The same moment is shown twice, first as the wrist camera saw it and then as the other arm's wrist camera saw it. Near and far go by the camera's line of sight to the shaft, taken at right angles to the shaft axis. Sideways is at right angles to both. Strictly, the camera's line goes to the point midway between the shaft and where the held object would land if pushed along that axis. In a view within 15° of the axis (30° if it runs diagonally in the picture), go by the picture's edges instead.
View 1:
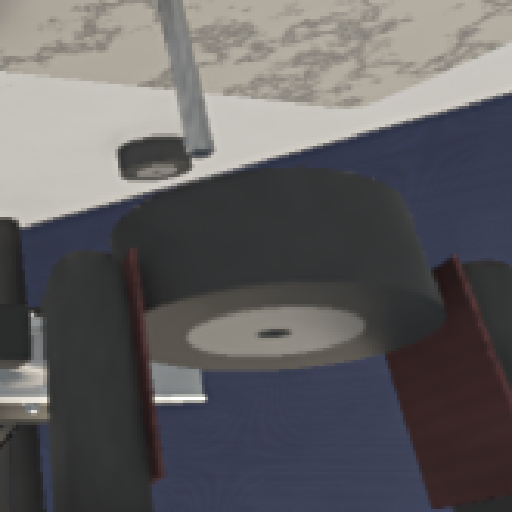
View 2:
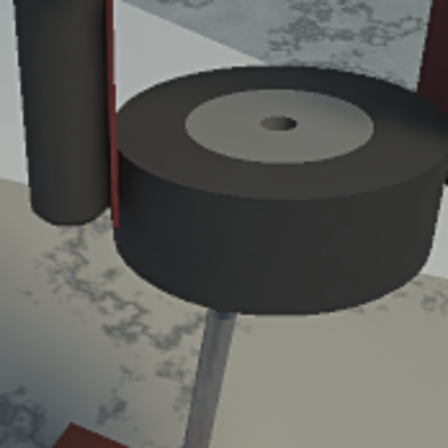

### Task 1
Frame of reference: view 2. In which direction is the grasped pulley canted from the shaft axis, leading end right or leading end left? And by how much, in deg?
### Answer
6.9° right
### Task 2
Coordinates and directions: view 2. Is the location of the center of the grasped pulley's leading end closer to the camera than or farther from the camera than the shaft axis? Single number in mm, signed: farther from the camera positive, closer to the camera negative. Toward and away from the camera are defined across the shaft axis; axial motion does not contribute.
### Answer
2
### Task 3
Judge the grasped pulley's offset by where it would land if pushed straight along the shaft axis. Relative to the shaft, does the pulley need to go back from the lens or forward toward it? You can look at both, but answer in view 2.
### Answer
Forward toward the lens, 2 mm.
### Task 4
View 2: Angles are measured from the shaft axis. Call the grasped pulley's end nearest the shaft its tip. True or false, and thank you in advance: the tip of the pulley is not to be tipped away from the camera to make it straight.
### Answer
False
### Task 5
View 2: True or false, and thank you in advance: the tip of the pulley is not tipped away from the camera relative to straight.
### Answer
True
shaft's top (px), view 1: (202, 156)
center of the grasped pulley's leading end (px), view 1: (249, 229)
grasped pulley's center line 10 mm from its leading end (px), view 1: (264, 293)
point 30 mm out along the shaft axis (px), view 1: (243, 352)
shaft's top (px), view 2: (223, 306)
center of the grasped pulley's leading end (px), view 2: (269, 236)
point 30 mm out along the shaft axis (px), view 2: (258, 124)
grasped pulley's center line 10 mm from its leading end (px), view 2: (274, 167)
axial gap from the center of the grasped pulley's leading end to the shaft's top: 12 mm
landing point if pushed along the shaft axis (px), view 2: (253, 303)
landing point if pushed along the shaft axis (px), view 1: (232, 153)
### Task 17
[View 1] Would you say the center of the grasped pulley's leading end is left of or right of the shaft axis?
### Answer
right
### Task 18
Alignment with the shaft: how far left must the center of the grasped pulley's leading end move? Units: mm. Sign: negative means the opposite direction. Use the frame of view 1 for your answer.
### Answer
5
